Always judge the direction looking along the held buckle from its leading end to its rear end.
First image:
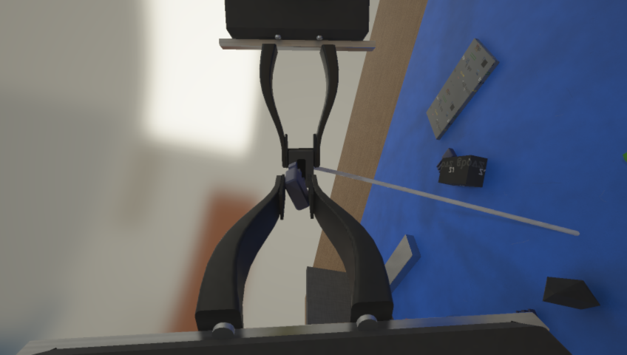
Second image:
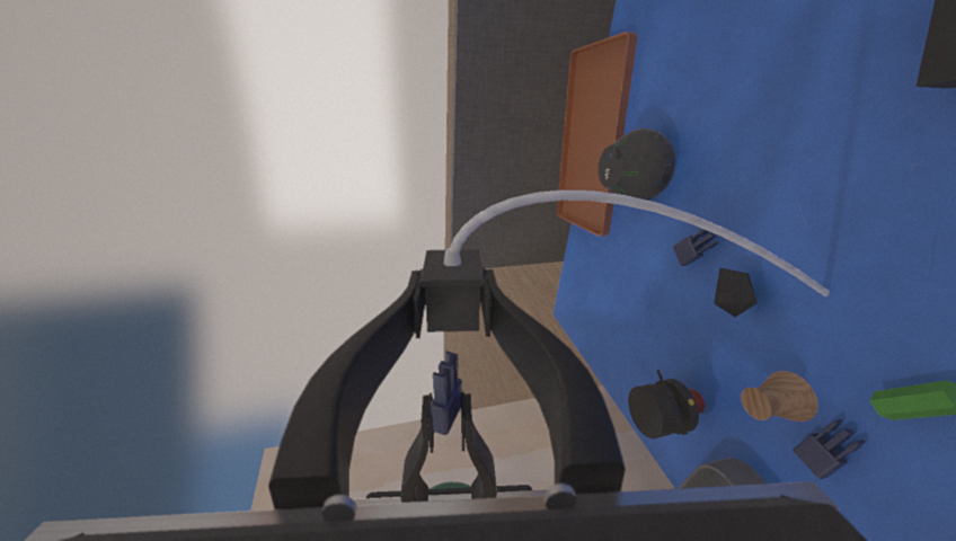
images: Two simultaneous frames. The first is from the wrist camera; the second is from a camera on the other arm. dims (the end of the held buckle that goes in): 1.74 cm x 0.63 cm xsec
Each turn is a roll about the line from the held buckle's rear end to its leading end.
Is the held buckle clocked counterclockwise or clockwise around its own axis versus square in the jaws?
Clockwise
